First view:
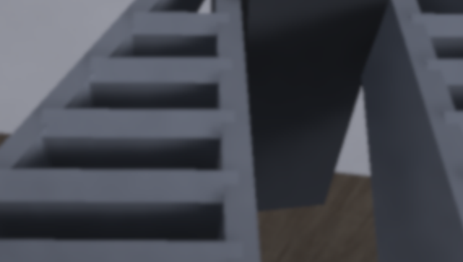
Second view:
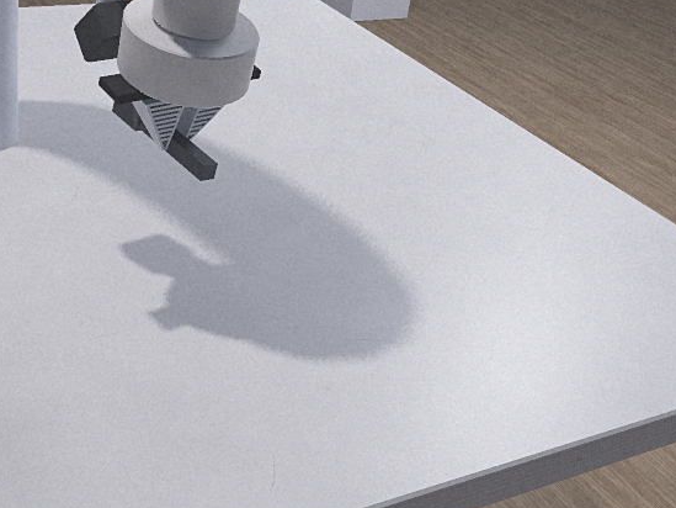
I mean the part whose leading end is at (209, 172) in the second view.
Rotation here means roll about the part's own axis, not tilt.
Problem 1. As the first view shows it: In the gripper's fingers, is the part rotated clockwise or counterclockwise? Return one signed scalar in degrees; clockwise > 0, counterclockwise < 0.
-5.4
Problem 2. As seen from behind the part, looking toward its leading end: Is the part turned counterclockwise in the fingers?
Yes
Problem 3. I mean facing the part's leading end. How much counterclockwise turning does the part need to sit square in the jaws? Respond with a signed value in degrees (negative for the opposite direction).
5.4
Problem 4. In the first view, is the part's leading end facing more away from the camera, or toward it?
Away
